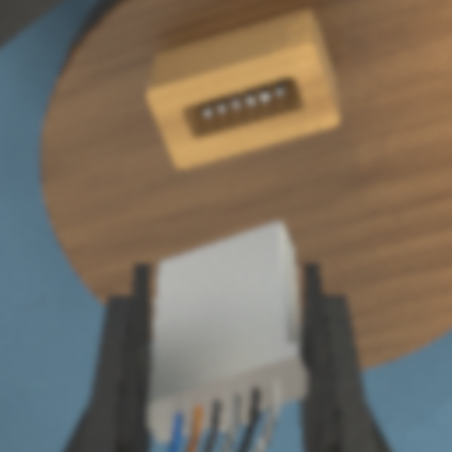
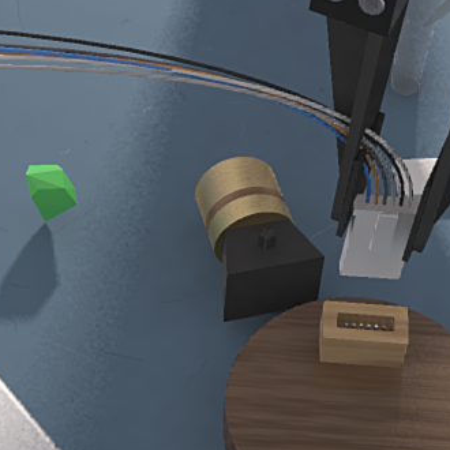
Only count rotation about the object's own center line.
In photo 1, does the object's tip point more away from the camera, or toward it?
Away
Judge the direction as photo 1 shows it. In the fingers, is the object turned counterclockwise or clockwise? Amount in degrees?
22° counterclockwise
